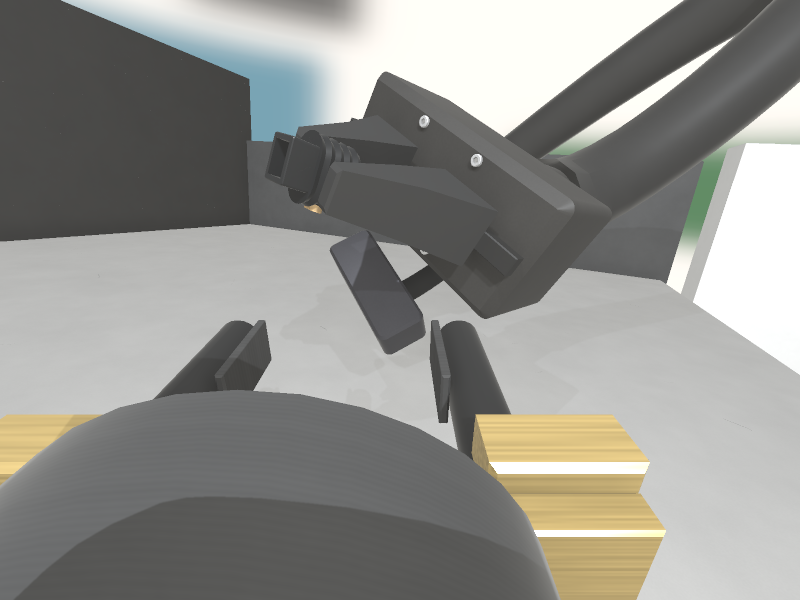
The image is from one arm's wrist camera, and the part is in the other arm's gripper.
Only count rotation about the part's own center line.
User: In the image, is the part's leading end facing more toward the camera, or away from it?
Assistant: toward

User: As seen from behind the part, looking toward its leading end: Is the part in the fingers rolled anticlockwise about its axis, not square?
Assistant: no

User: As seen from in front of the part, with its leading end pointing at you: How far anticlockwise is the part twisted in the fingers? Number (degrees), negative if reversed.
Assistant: 18
